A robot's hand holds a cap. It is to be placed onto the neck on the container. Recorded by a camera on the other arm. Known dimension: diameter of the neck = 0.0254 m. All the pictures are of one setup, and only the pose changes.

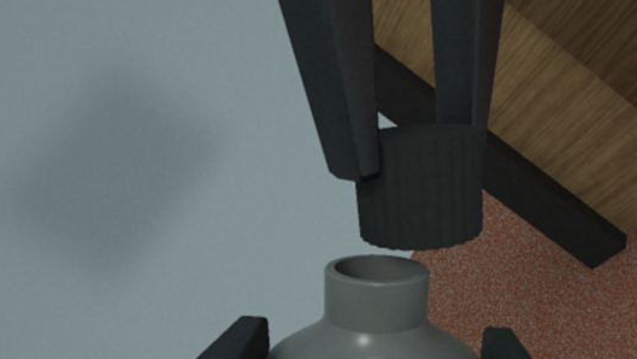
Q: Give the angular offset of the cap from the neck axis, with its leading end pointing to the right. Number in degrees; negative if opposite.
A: 6
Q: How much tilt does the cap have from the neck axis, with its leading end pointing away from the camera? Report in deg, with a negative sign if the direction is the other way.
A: 6
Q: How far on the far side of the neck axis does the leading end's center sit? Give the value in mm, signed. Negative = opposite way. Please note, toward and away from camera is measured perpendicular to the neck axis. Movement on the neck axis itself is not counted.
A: 11
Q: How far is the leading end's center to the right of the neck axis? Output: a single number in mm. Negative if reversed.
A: 10
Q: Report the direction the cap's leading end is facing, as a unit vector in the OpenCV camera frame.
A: [0.06, 0.93, 0.36]

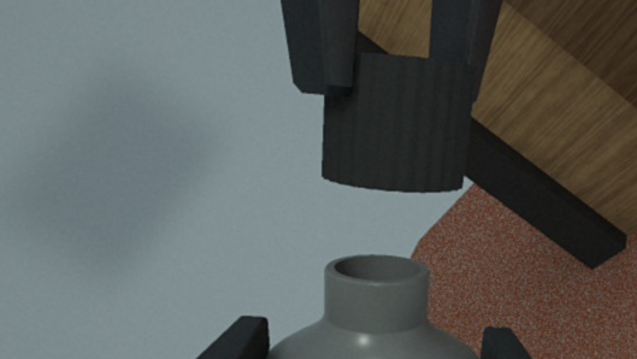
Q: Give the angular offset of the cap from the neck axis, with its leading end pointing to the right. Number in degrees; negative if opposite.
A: -2
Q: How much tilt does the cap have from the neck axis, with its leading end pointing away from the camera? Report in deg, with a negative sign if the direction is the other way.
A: 2
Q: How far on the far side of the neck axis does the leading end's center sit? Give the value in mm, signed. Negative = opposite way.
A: -3
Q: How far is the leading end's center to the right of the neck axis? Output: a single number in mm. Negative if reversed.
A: 3
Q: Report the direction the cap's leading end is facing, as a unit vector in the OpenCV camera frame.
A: [-0.08, 0.95, 0.29]

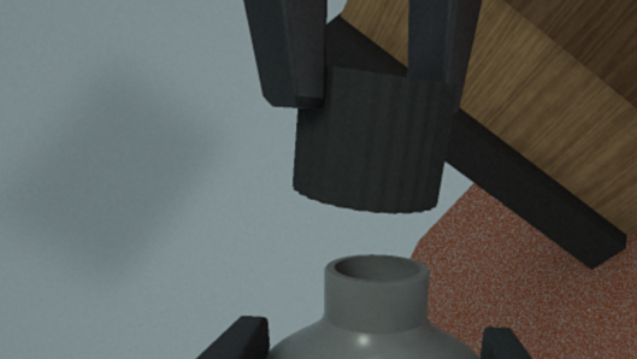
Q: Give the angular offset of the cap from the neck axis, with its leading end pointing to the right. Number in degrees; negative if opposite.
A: -5
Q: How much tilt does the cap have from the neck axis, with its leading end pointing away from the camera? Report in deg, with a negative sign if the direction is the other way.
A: 5
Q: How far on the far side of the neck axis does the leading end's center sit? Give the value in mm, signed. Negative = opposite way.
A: -7
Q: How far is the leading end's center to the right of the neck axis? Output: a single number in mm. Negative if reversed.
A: -3
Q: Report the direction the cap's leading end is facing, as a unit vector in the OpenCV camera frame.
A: [-0.14, 0.93, 0.34]

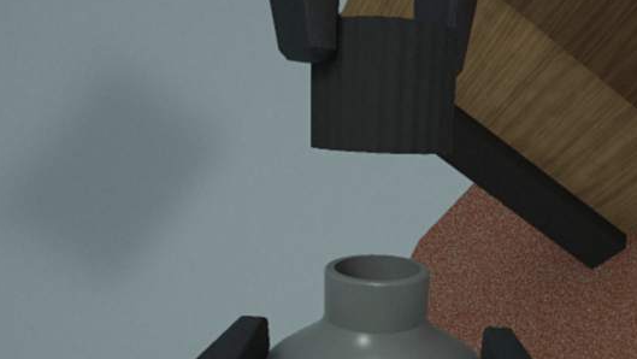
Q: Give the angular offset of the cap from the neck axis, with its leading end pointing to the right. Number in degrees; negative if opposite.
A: 0
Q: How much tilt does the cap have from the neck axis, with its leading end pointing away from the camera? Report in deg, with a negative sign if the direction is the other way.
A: 0
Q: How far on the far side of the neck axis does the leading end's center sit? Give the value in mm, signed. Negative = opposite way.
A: 0
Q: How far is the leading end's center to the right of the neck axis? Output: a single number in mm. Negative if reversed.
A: 0
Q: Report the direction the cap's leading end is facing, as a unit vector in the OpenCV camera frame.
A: [-0.04, 0.96, 0.26]

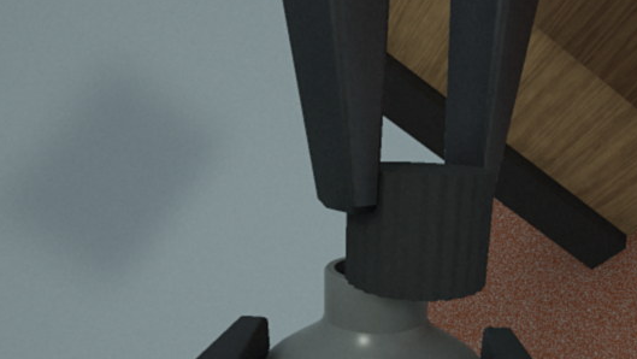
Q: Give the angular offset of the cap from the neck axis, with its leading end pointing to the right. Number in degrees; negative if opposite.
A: 0
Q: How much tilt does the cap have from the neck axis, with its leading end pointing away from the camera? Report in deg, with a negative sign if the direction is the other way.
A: 0
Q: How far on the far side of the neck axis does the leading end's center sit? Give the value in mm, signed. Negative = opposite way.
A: -8
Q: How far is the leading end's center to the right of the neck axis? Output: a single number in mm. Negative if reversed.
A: 9
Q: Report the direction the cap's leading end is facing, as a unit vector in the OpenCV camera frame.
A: [-0.04, 0.96, 0.26]

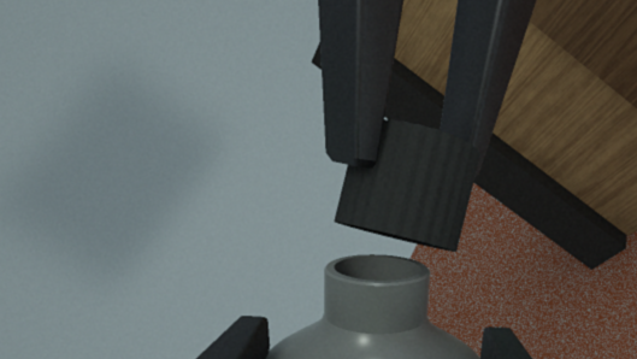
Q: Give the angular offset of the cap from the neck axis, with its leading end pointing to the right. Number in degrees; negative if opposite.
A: -12
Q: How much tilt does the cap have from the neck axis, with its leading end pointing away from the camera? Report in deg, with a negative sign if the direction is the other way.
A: -14
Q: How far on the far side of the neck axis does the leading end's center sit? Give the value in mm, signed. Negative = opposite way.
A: 7
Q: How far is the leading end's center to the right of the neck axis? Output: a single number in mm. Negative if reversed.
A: 4
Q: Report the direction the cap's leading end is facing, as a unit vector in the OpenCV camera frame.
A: [-0.24, 0.97, 0.01]

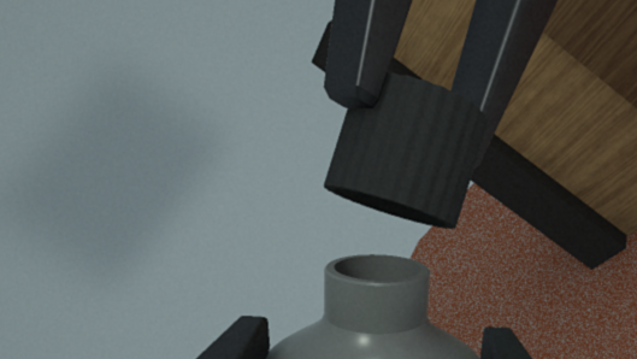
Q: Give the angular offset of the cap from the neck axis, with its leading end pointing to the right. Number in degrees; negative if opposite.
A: -15
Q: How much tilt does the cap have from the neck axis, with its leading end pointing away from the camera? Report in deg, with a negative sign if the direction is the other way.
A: -15
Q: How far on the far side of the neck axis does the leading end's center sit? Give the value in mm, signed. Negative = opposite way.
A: -2
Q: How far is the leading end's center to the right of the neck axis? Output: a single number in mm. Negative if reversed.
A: 2
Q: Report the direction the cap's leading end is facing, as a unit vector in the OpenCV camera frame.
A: [-0.30, 0.96, -0.01]
